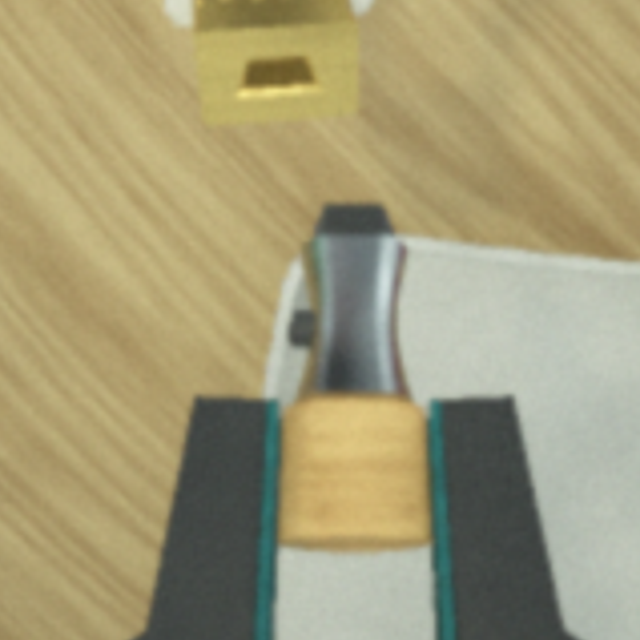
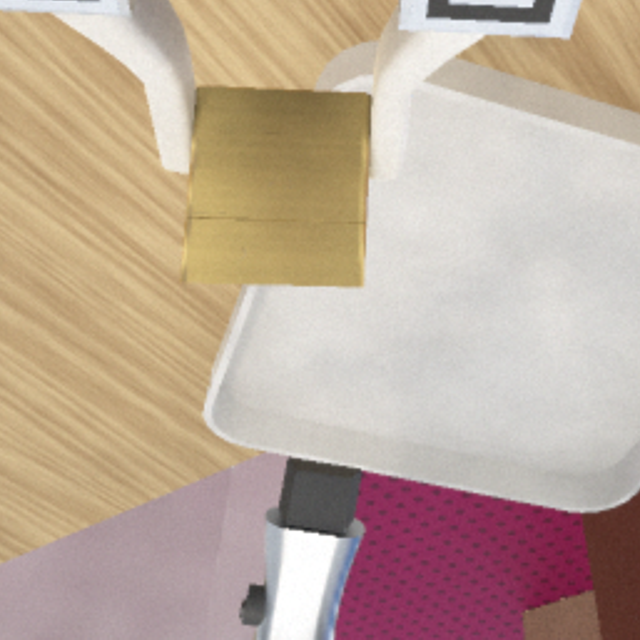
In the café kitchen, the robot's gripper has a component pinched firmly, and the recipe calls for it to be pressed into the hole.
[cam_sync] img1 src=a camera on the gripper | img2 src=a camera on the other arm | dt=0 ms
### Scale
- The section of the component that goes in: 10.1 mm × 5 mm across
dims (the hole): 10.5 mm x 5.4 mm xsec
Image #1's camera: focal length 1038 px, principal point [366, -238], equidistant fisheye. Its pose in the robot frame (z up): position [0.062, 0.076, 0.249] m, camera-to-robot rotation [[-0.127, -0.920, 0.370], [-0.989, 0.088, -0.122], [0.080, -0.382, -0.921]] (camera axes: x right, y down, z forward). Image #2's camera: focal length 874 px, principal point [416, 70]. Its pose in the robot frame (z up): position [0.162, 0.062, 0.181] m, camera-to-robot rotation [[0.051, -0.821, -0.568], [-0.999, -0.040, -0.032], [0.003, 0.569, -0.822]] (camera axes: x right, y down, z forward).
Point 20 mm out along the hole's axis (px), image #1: [291, 172]
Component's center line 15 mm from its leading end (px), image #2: [302, 591]
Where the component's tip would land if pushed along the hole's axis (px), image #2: [333, 283]
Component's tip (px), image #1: [353, 215]
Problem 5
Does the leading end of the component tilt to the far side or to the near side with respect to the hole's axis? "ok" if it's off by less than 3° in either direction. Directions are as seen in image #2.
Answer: Near side
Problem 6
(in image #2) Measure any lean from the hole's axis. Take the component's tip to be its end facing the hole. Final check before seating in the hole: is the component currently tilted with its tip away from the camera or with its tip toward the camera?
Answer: It is tilted with its tip 5° toward the camera.
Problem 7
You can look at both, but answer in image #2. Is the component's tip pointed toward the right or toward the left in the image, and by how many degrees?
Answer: Toward the right, 8°
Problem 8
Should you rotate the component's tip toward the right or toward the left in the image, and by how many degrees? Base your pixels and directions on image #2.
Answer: Toward the left, 8°
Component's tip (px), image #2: [324, 468]
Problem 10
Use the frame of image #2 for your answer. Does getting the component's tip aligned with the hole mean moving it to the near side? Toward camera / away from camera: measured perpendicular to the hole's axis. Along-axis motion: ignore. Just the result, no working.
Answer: Yes
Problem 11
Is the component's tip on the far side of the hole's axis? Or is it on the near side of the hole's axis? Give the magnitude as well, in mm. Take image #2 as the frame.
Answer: 4.9 mm to the far side
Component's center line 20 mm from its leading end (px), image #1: [354, 347]
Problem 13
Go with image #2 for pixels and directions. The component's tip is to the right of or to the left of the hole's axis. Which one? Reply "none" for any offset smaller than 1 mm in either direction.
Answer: Right
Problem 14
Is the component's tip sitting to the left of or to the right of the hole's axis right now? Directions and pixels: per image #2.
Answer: Right
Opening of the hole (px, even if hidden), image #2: [277, 283]
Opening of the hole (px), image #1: [278, 75]
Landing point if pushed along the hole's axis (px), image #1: [330, 100]
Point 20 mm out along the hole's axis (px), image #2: [266, 448]
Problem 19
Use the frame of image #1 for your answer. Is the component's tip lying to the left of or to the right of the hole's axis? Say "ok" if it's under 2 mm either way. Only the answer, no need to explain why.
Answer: Right
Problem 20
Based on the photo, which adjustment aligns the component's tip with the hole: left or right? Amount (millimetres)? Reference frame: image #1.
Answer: 6.7 mm left
